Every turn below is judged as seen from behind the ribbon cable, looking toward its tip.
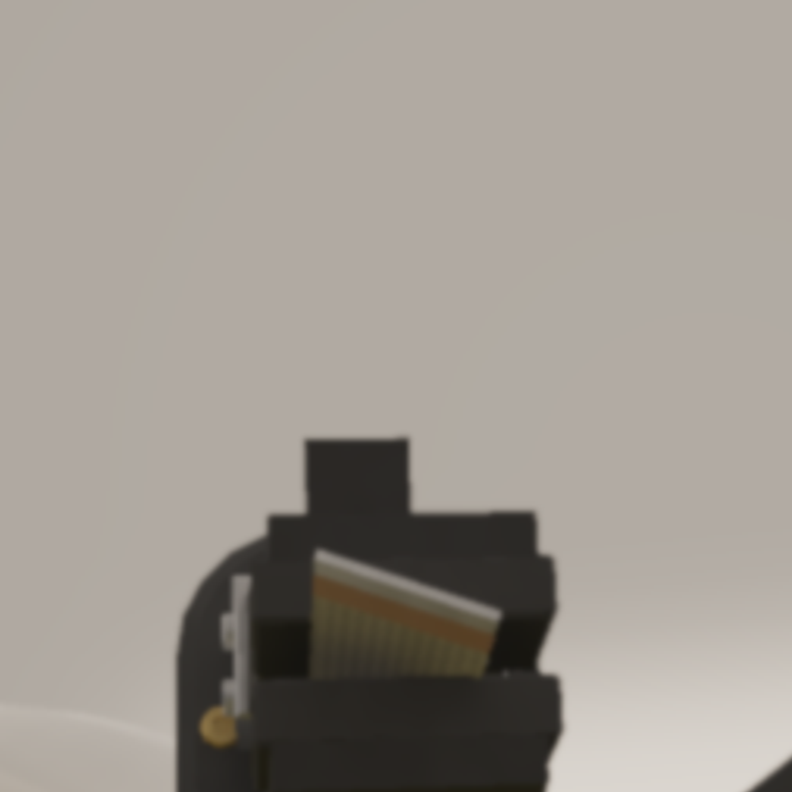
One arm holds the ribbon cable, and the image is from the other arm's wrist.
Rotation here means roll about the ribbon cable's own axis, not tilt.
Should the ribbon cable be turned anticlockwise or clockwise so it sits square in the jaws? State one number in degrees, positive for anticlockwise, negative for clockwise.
-21
